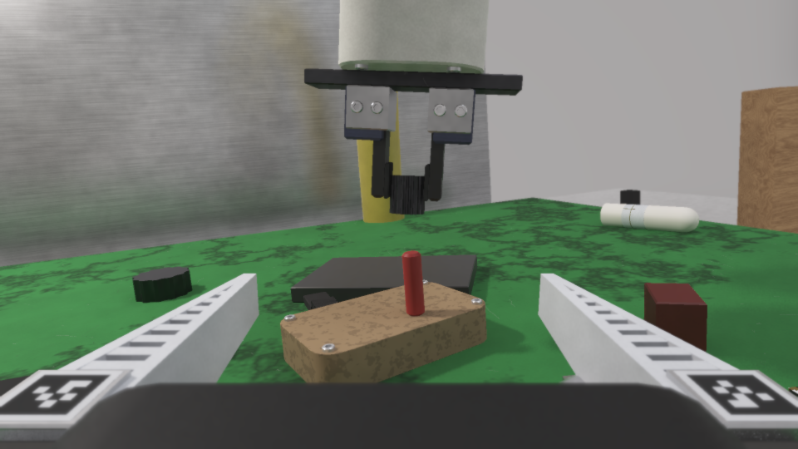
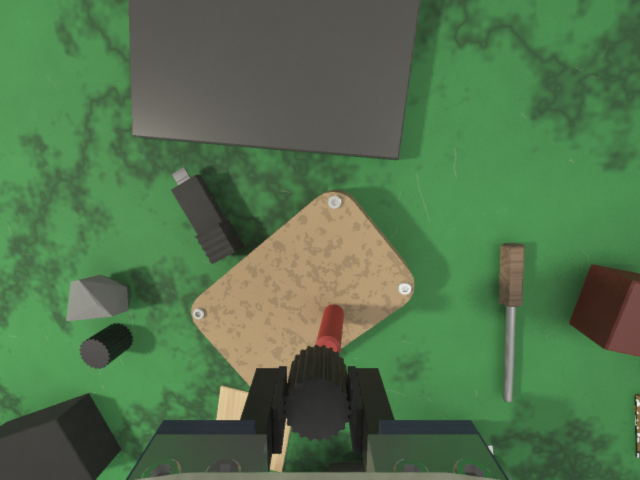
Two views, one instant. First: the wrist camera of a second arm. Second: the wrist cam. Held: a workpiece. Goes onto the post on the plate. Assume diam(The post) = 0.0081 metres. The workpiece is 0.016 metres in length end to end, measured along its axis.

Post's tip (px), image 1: (411, 252)
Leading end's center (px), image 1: (407, 213)
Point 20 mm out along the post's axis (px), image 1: (407, 205)
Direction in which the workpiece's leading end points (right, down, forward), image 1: [-0.03, 1.00, 0.09]
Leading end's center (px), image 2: (318, 371)
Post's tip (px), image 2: (327, 349)
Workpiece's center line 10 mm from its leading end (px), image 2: (317, 393)
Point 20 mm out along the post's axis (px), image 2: (320, 390)
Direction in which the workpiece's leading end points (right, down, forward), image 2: [0.03, -0.12, 0.99]
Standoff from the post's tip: 16.4 mm
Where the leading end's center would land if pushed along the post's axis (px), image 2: (324, 340)
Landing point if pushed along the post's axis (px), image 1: (409, 250)
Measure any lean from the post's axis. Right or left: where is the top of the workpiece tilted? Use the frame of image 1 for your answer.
right
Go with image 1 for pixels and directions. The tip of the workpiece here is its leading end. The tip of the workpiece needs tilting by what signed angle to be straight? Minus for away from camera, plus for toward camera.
-4°
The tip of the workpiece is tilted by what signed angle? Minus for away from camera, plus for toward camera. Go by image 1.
+4°
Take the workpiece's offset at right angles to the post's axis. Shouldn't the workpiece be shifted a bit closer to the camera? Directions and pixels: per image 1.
Yes
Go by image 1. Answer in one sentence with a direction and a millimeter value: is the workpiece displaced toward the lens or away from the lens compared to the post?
It is displaced 3.1 mm away from the lens.
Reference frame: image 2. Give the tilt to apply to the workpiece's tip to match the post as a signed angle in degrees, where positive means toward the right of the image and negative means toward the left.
+5°
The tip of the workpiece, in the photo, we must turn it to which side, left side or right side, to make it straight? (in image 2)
right
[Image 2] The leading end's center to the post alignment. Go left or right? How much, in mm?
1.4 mm right
